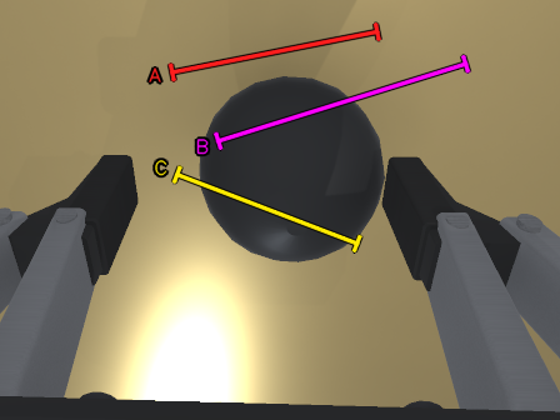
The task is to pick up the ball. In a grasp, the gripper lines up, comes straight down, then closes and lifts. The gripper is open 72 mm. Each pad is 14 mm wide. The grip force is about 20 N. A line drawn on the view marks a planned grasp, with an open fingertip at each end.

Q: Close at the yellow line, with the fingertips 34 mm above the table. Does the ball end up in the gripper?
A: Yes
